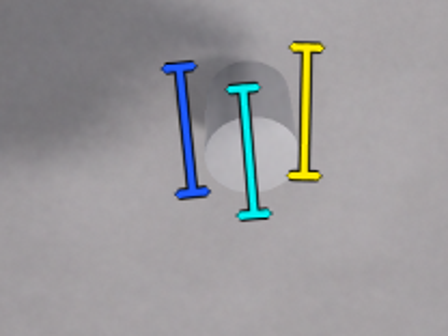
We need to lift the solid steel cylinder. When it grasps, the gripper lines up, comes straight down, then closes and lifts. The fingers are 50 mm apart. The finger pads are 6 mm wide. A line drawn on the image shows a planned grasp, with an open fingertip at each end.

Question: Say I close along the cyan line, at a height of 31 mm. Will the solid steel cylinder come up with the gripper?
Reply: Yes.
